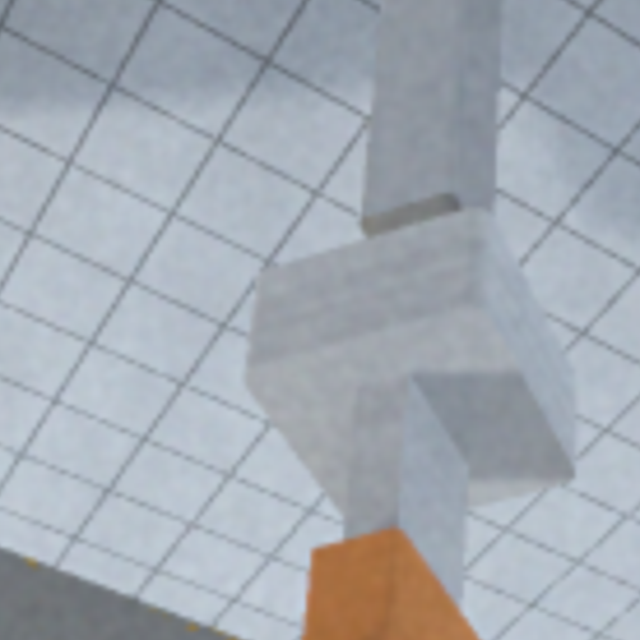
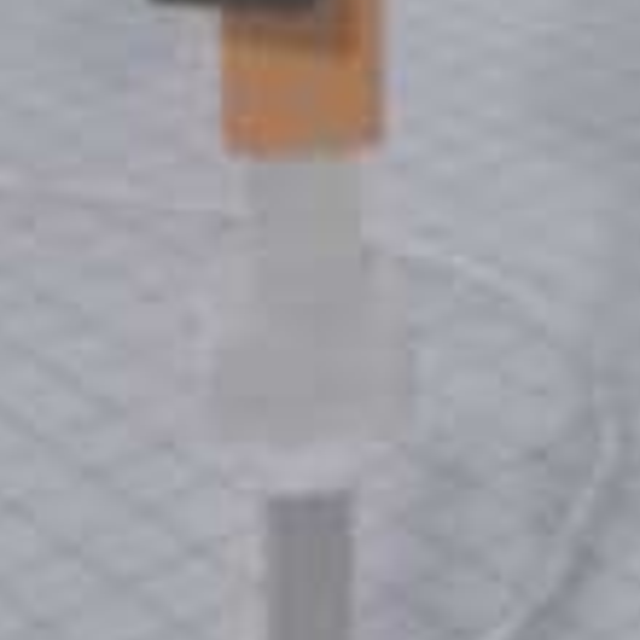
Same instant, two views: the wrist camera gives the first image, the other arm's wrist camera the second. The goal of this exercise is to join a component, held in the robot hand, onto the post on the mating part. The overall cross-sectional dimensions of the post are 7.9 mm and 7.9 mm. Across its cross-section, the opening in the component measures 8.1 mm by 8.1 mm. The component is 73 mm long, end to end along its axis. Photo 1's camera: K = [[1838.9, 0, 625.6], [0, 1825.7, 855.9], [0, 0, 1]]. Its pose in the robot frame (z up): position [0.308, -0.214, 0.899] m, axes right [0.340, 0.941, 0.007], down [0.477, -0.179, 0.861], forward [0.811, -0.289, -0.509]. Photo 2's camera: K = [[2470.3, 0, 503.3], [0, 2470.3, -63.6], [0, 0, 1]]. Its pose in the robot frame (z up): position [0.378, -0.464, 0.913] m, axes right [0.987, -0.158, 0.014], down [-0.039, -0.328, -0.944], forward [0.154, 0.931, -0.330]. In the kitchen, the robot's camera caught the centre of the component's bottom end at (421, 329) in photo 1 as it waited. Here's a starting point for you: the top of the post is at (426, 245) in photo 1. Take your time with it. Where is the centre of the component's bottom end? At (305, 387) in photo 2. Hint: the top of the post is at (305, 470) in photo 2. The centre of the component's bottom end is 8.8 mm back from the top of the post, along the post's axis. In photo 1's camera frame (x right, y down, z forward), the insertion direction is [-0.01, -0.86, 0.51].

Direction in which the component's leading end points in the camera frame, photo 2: [-0.02, 0.94, 0.33]
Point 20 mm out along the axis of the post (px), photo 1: (412, 441)
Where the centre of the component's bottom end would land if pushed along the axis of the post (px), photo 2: (306, 470)
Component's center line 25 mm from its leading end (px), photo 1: (402, 597)
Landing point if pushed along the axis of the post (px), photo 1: (427, 246)
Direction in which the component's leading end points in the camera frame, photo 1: [-0.01, -0.86, 0.51]
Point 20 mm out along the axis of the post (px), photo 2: (302, 280)
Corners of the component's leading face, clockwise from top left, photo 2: (202, 346), (390, 334), (413, 430), (211, 444)
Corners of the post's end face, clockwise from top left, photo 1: (355, 220), (452, 190), (496, 269), (402, 297)
